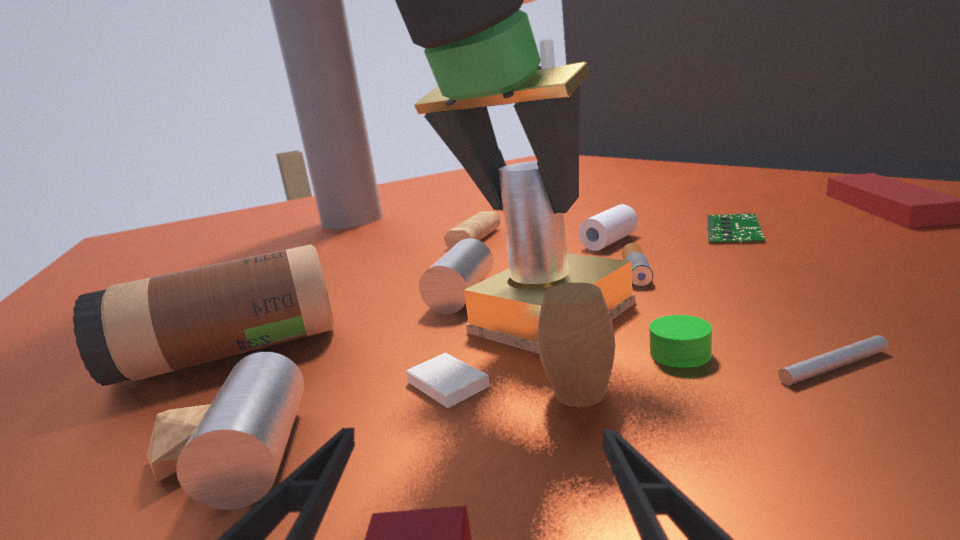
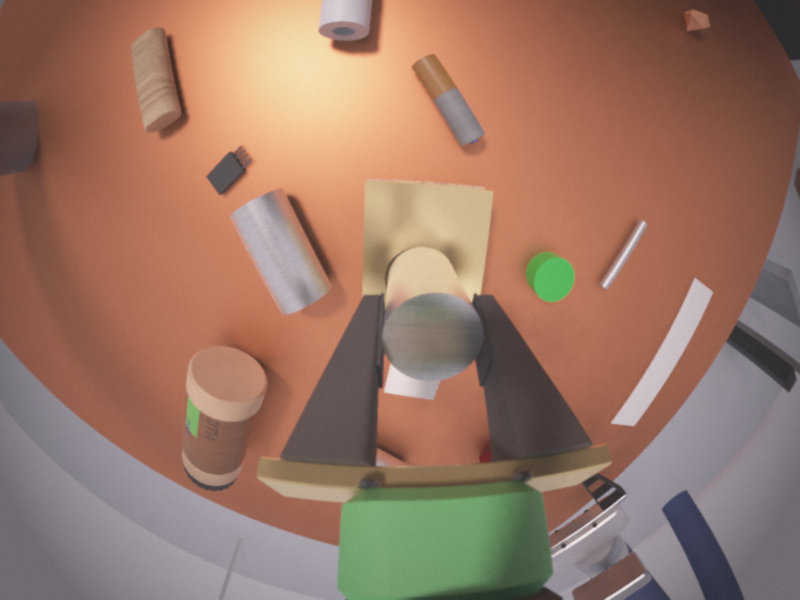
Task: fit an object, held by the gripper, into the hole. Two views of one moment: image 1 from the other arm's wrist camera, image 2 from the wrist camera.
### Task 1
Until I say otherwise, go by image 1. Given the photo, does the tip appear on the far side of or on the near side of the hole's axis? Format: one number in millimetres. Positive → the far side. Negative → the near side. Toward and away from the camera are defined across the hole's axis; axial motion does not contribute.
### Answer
-0.2
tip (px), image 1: (539, 273)
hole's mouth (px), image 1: (536, 278)
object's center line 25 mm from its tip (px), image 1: (535, 229)
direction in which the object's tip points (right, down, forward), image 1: [0.13, 0.94, 0.31]
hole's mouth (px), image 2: (417, 279)
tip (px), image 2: (421, 279)
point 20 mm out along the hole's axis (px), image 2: (419, 294)
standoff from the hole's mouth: 2.8 mm
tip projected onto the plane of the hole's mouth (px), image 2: (421, 277)
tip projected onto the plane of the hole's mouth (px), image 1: (540, 278)
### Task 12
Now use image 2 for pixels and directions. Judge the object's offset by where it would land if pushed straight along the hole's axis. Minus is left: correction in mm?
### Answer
-2.0 mm
